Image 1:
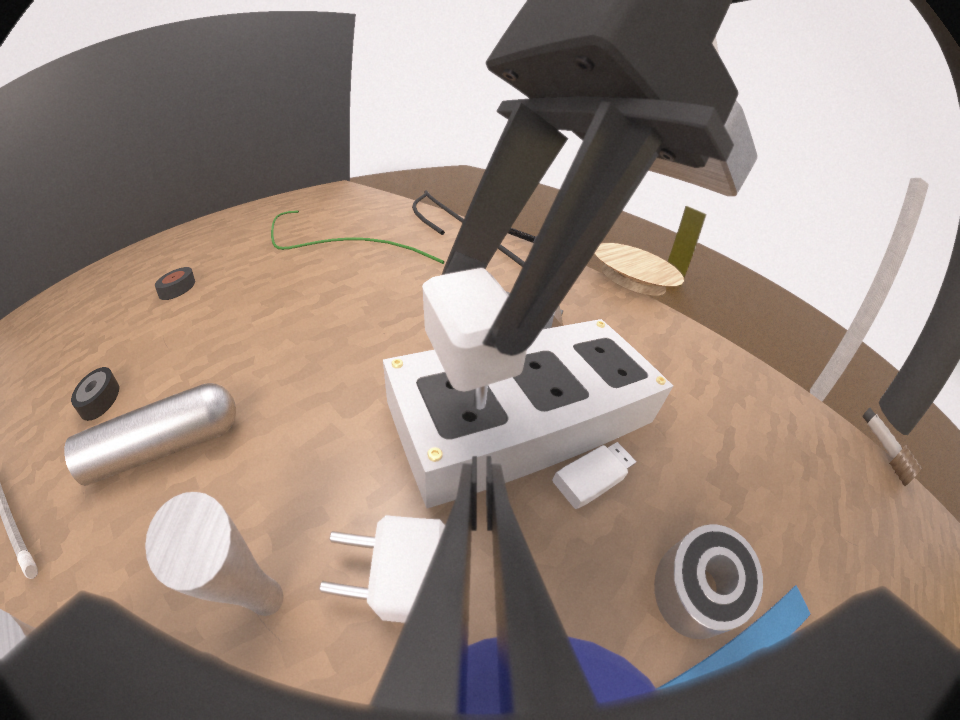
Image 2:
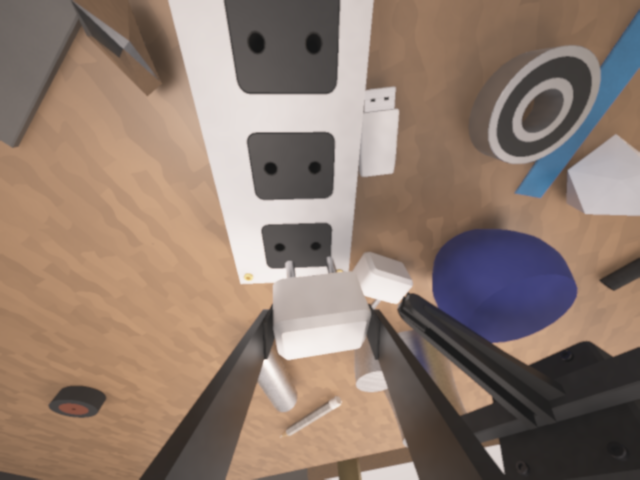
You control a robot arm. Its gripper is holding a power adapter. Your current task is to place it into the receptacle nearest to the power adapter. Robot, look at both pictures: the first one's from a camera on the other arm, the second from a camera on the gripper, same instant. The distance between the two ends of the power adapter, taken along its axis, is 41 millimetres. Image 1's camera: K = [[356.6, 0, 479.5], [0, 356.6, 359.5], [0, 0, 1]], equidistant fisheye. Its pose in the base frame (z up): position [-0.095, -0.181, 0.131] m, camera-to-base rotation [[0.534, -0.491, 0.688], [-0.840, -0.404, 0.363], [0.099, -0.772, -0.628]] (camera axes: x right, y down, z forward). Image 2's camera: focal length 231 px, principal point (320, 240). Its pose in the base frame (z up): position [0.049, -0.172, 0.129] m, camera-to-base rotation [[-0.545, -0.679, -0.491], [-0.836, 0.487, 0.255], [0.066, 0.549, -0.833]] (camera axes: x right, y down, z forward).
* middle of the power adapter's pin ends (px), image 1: (469, 386)
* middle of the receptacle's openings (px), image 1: (460, 399)
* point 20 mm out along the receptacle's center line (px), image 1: (463, 361)
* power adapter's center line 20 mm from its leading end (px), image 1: (471, 347)
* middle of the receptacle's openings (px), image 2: (297, 247)
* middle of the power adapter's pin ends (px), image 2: (309, 261)
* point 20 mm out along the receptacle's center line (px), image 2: (297, 272)
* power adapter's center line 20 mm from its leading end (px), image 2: (315, 294)
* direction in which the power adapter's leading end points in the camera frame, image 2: [-0.16, -0.62, 0.77]
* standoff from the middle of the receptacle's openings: 12.8 mm
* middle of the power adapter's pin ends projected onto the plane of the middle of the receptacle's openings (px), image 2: (308, 246)
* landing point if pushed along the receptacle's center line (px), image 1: (466, 409)

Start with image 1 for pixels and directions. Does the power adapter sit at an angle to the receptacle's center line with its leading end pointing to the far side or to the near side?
far side

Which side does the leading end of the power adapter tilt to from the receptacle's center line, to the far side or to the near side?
far side

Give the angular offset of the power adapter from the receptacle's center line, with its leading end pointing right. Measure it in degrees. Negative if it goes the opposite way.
2

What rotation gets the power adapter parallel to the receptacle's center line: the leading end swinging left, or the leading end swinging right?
left

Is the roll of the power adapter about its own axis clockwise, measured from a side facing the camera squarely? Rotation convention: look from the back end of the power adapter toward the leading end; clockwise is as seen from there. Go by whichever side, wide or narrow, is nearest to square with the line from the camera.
no

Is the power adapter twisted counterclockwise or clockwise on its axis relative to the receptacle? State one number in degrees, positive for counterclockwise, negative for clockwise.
0

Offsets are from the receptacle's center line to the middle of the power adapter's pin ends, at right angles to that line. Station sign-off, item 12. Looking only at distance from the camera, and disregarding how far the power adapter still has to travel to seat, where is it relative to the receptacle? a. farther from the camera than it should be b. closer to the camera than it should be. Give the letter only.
b

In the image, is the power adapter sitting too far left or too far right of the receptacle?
Right

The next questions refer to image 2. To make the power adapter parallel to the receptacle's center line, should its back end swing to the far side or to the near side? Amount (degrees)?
5° to the near side

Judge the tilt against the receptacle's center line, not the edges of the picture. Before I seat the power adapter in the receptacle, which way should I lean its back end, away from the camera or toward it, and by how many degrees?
Toward the camera, by 5 degrees.
